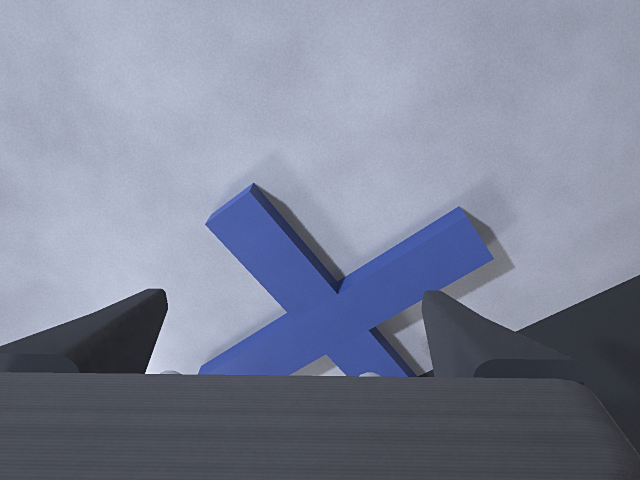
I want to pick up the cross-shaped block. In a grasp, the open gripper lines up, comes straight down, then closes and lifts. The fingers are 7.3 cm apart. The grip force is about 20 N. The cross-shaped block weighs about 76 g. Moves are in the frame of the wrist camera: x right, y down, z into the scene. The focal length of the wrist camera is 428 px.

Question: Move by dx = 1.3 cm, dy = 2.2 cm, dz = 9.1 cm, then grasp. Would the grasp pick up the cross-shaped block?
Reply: Yes

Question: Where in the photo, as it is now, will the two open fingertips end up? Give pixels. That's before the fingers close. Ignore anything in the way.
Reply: (257, 317) and (404, 319)

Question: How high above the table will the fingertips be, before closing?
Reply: 0.5 cm
